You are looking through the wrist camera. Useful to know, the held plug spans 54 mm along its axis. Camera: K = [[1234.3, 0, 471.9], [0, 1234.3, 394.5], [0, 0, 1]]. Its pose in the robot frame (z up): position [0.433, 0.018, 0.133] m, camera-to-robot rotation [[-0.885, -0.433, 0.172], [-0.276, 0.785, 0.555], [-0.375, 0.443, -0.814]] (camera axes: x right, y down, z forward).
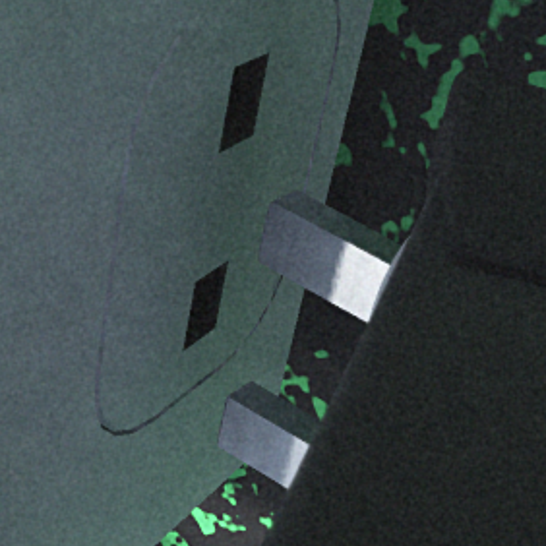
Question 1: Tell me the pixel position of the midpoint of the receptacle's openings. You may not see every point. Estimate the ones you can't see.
(223, 209)

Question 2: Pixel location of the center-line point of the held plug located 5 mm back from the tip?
(293, 346)

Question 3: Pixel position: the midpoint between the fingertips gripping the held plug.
(457, 418)

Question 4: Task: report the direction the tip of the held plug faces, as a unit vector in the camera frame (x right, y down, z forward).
[-0.85, -0.47, 0.24]

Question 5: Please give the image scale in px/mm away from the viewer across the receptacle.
4.4

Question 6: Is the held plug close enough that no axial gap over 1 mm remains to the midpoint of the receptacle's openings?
No

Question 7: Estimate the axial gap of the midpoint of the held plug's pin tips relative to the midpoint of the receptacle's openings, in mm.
6.1 mm

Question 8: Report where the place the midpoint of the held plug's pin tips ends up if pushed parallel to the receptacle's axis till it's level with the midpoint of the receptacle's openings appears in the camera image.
(197, 295)

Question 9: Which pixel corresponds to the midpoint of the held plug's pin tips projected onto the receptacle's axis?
(279, 236)

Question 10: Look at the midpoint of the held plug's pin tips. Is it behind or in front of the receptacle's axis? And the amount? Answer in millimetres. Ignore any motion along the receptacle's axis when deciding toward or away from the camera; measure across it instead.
Behind, 3.2 mm

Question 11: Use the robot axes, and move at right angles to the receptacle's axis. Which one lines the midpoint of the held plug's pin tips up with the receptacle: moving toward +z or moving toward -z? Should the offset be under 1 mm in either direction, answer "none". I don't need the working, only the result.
-z

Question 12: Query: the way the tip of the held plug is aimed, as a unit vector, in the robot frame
[1.00, 0.00, -0.09]

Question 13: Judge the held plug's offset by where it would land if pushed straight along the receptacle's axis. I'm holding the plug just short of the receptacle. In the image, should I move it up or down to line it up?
up

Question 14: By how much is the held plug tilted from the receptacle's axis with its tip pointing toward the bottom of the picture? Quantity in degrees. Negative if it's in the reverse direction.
-3

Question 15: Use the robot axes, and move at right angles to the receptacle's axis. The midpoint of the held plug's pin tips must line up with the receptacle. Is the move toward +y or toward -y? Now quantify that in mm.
-y, 8.8 mm

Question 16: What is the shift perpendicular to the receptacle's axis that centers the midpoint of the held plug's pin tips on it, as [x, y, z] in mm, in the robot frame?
[0.0, -8.8, -2.1]

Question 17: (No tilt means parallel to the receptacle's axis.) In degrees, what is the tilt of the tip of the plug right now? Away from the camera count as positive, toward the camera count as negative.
+4°

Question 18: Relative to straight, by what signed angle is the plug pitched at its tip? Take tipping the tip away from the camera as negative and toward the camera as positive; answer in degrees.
-4°
